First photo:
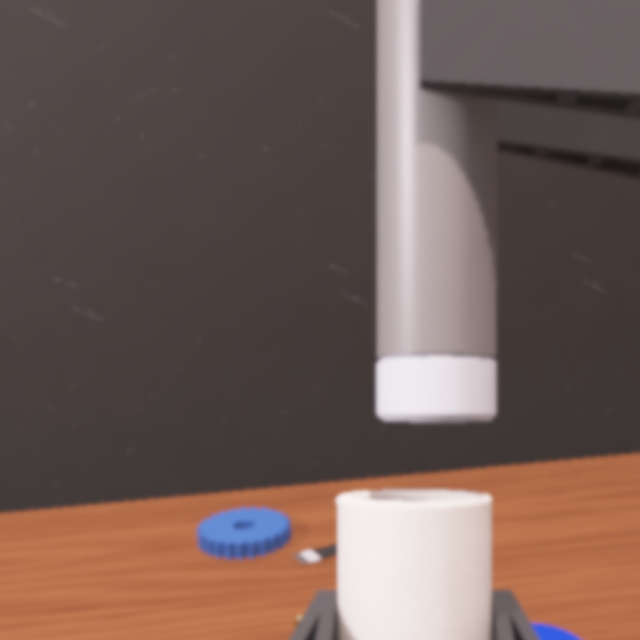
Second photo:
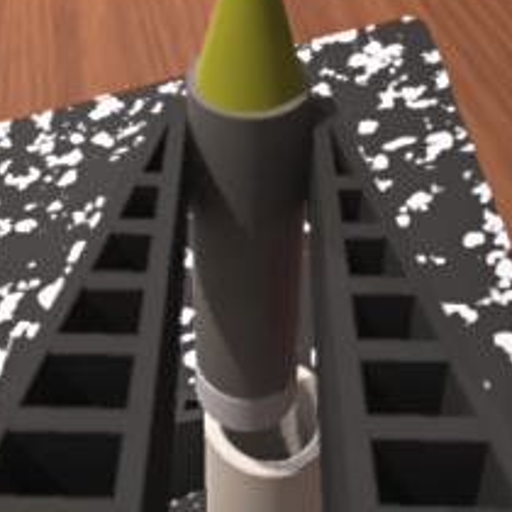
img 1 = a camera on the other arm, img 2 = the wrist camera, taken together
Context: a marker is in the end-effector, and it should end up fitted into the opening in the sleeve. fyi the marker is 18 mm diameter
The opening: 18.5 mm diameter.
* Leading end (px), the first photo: (436, 420)
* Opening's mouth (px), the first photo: (414, 496)
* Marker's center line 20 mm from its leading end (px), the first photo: (437, 288)
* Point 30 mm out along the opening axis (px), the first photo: (414, 304)
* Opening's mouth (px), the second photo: (269, 412)
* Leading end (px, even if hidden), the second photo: (246, 387)
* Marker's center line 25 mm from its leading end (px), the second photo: (247, 290)
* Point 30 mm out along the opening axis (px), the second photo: (272, 303)
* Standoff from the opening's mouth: 1.2 cm
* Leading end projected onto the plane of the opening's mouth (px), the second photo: (246, 428)
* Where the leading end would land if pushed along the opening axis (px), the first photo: (436, 498)
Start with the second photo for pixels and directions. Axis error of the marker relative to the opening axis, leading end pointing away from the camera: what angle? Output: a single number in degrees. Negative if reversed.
0
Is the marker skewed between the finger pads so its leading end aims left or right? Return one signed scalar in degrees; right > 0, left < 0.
0
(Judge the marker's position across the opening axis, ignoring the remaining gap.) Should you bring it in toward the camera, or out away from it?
Out away from it
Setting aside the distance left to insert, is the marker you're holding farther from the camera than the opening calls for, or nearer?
Nearer
